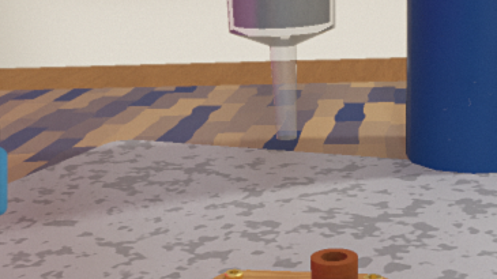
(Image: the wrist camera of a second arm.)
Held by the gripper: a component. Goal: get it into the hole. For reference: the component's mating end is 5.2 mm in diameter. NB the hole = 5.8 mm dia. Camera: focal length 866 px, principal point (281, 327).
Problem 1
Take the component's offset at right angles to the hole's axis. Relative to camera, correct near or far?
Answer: Near

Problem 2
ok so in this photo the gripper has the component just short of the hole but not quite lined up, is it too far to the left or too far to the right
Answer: too far to the left

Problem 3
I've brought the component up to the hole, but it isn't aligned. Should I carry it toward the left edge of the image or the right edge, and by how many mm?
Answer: The right edge, 9 mm

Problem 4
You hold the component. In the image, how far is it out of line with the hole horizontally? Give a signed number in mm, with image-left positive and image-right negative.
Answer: +9 mm
